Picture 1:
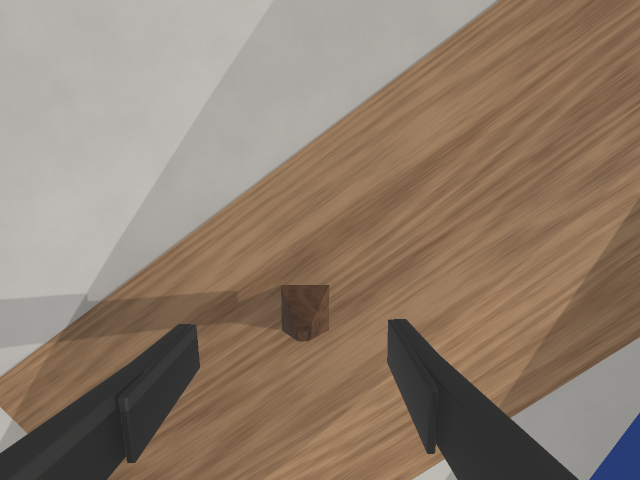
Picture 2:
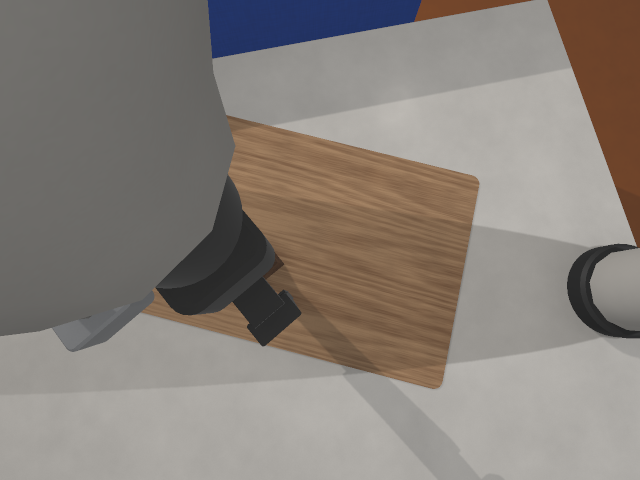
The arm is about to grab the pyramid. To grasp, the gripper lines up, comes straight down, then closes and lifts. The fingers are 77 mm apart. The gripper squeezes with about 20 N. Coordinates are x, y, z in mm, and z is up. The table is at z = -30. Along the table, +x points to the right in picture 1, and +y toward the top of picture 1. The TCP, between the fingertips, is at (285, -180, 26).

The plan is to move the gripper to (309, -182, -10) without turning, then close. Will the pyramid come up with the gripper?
Yes

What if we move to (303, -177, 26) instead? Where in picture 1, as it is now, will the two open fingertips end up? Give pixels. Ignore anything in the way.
(242, 337) and (430, 332)

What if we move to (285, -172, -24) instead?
(233, 287) and (365, 285)

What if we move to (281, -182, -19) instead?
(225, 306) and (360, 303)

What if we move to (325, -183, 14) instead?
(299, 336) and (467, 332)
